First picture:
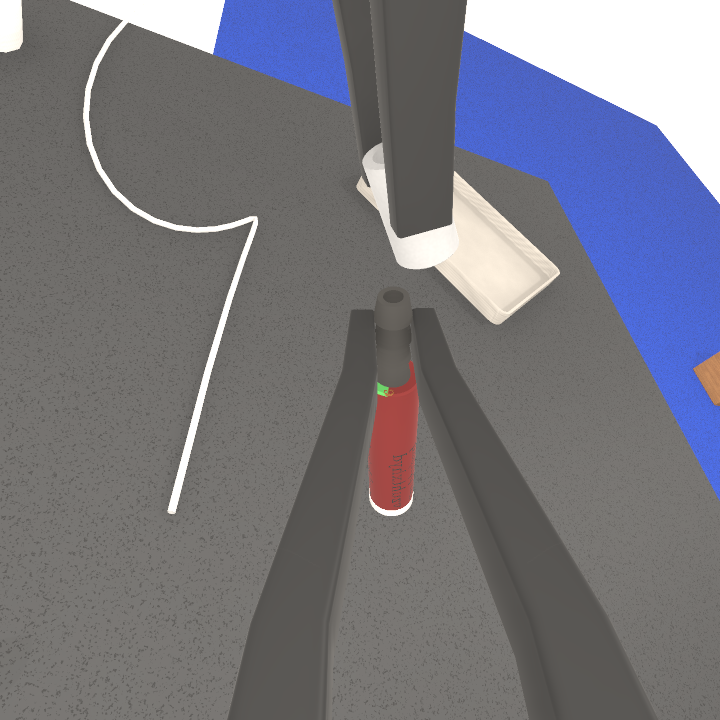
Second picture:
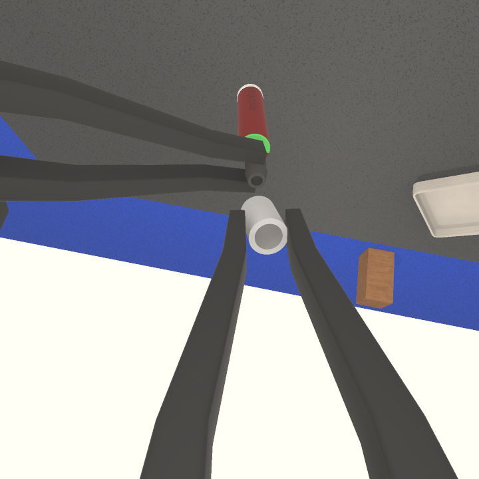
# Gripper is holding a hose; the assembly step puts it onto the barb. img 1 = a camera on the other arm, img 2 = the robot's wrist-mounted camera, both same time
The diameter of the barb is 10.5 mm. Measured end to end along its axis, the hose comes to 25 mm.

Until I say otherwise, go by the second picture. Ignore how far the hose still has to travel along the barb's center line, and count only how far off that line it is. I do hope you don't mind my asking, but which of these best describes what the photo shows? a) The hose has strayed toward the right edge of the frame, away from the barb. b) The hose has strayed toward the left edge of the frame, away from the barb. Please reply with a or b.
b

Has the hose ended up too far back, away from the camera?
Yes

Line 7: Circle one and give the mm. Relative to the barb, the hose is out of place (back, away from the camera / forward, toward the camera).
Back, away from the camera, 8.3 mm

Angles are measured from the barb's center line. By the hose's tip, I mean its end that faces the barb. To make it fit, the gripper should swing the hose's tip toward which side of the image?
Right

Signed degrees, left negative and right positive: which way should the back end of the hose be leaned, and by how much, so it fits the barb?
-8°

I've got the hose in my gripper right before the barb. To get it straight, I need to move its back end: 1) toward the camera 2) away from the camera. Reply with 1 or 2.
2

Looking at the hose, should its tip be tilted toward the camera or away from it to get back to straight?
toward

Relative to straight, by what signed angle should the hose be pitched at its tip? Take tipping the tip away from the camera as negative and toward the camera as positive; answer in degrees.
+15°
